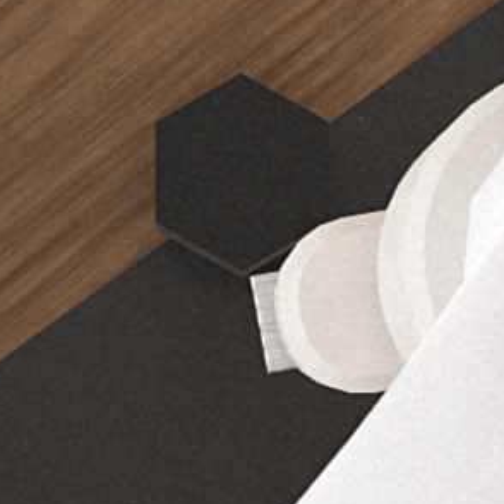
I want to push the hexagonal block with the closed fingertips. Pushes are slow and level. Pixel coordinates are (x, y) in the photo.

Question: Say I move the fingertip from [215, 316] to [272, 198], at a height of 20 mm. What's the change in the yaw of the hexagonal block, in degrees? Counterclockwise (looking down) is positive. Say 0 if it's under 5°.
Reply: 41
